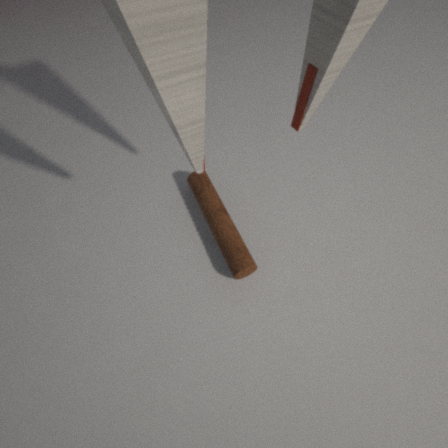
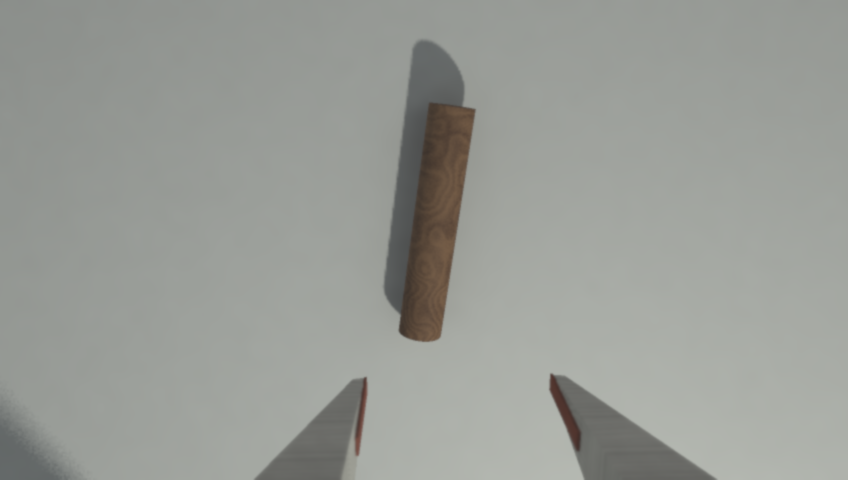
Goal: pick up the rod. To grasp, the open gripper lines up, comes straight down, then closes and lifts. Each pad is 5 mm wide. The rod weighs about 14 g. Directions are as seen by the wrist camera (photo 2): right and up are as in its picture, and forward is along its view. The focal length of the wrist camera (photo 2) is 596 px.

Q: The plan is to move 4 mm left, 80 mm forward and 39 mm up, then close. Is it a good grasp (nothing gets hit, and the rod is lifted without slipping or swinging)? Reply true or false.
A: true
